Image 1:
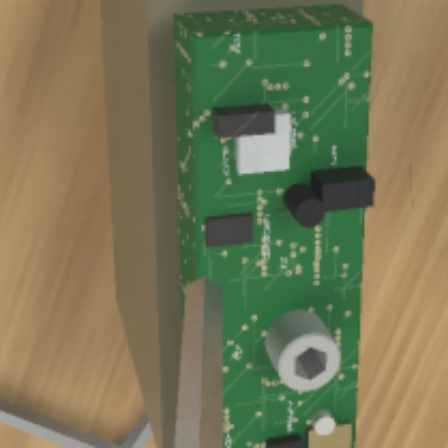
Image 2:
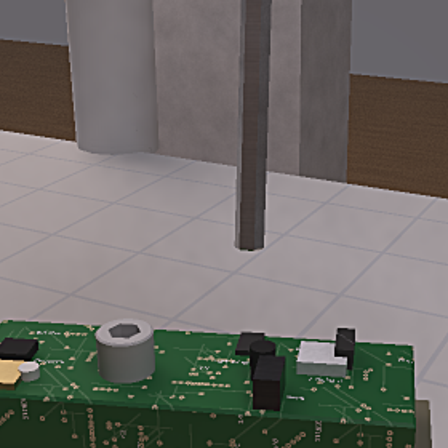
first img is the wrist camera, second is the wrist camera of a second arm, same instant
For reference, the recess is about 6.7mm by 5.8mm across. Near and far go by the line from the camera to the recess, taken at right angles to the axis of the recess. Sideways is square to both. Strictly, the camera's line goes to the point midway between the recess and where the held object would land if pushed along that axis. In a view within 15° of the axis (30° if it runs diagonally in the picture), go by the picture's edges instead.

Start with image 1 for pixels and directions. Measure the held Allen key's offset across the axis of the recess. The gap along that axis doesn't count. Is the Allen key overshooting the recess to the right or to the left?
left

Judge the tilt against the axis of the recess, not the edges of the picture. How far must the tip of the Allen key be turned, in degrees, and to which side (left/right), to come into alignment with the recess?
12 degrees, left

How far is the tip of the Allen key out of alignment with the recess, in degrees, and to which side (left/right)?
12 degrees, right

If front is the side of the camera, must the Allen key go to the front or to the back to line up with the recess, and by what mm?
To the back, 28.5 mm.

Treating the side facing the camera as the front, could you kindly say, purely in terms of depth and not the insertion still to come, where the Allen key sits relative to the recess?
In front of it

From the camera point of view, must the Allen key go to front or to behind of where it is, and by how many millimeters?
To behind, 28.5 mm

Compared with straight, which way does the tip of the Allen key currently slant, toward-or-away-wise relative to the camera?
Away from the camera
